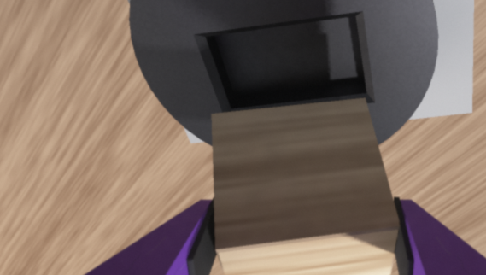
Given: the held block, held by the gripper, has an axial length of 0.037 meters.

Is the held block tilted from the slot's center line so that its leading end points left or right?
Left

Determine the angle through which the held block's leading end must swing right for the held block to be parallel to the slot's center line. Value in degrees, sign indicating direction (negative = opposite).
12

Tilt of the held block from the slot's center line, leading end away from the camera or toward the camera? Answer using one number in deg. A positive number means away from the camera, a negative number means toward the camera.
-7

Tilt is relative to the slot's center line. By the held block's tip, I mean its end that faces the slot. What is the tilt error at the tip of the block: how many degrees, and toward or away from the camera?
7° toward the camera

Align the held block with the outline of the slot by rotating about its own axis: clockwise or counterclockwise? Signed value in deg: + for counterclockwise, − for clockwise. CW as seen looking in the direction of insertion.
9

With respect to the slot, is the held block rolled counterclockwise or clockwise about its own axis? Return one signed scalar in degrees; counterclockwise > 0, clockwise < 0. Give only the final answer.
-9

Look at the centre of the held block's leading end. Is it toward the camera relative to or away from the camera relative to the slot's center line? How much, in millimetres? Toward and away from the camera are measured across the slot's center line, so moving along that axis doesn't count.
7.8 mm away

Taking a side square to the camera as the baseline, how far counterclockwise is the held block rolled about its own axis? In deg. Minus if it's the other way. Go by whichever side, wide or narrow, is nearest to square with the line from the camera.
-3

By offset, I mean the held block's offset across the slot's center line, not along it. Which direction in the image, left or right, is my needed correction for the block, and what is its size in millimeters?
Left, 3.4 mm

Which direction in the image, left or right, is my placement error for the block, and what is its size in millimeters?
Right, 3.4 mm

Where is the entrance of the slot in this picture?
(288, 70)

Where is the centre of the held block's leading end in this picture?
(291, 133)

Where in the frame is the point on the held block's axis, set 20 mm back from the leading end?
(301, 198)

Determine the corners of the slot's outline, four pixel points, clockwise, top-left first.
(203, 40), (355, 20), (366, 97), (229, 113)

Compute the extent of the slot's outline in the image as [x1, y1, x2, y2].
[203, 20, 366, 113]

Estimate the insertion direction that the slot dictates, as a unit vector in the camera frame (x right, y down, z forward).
[0.04, -0.69, 0.72]

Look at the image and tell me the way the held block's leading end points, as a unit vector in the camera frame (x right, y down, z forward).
[-0.16, -0.79, 0.60]

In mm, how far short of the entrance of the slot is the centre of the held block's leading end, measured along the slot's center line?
15.8 mm

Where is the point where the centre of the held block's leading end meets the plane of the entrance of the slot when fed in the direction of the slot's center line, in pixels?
(296, 97)

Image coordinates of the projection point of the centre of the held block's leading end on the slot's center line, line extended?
(281, 105)

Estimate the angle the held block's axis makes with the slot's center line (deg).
14
